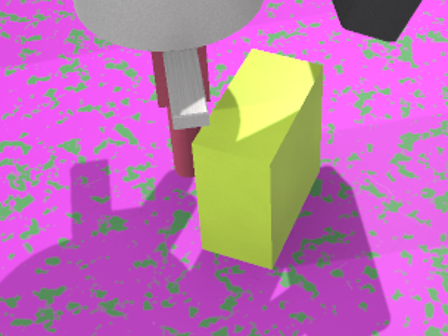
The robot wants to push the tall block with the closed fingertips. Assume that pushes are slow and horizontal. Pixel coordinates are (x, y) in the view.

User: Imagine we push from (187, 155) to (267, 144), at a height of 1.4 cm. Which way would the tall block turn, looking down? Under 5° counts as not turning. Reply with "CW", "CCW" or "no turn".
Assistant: CW
